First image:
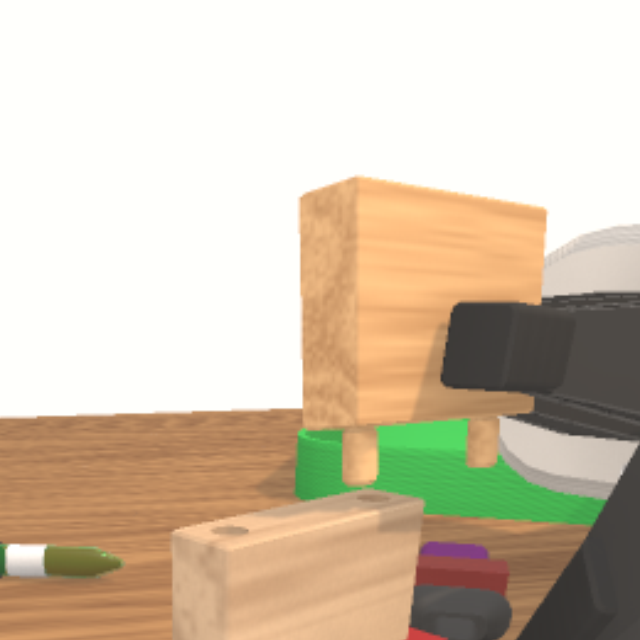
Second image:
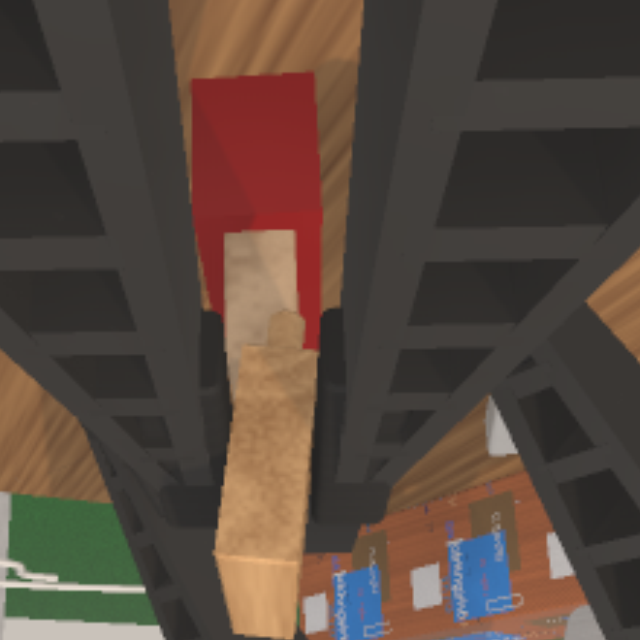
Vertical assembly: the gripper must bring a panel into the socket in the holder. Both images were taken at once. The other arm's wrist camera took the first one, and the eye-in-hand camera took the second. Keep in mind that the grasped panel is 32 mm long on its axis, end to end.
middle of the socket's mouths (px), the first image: (306, 513)
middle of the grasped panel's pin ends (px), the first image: (424, 475)
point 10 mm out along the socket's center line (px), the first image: (312, 430)
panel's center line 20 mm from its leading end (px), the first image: (429, 312)
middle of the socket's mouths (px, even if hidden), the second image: (269, 413)
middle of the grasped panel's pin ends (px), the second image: (287, 370)
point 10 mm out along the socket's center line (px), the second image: (271, 474)
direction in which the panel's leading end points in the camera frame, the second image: [0.11, -0.94, 0.32]
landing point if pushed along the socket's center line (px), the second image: (286, 352)
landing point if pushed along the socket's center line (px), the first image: (422, 495)
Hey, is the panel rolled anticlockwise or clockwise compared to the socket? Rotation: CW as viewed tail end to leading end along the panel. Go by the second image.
clockwise
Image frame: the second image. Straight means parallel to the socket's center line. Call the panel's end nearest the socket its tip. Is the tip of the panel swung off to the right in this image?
Yes.
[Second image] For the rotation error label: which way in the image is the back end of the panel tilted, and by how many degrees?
Left, 8°
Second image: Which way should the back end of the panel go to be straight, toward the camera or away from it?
Away from the camera, by 2°.
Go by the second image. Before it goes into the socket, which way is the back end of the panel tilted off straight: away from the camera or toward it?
The back end is tilted 2° toward the camera.
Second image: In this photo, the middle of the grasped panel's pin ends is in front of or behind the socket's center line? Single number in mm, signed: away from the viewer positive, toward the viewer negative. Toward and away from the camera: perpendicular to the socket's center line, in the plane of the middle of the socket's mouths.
-20.0
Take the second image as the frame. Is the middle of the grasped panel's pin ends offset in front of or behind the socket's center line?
in front
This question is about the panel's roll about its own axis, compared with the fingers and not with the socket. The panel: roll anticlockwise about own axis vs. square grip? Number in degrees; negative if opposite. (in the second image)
0
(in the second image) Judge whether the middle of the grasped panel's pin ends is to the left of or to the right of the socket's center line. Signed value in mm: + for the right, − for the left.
2.9
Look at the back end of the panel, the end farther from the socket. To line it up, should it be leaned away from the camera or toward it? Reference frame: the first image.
Toward it
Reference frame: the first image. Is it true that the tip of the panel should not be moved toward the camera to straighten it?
Yes
